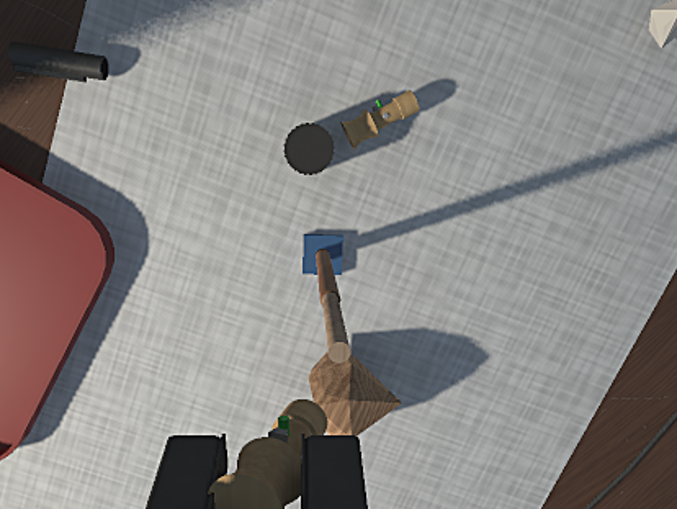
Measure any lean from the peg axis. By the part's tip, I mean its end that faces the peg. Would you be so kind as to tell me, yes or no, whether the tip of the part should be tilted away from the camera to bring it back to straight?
No
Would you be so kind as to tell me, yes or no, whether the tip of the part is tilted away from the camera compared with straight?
Yes
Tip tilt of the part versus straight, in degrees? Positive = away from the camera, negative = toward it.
+2°
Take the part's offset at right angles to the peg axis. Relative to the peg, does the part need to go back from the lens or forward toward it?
Forward toward the lens, 11.7 mm.
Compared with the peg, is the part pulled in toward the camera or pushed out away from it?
Pushed out
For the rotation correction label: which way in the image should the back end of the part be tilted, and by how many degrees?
Right, 17°
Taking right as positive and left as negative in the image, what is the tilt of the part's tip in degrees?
17°
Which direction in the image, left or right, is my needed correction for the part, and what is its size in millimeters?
Right, 10.6 mm
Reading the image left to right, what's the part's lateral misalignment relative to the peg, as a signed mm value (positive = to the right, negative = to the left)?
-10.6 mm
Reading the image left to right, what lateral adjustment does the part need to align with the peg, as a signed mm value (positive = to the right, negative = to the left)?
+10.6 mm
